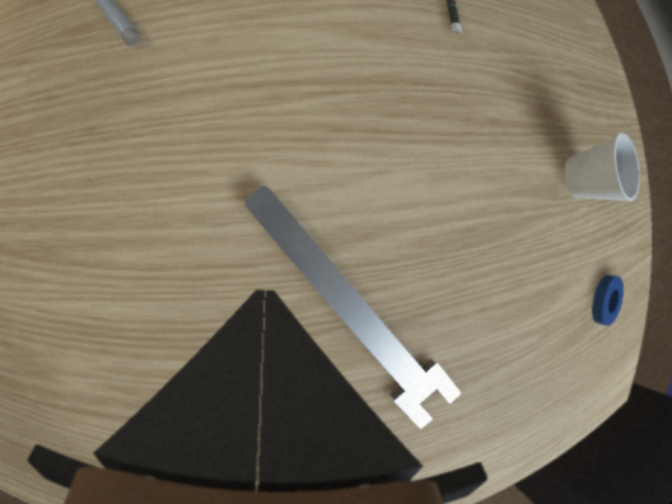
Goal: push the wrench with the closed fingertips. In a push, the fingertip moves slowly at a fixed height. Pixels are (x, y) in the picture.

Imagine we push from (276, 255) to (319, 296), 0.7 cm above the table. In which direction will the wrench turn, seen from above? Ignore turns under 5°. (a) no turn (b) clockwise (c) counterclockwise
a
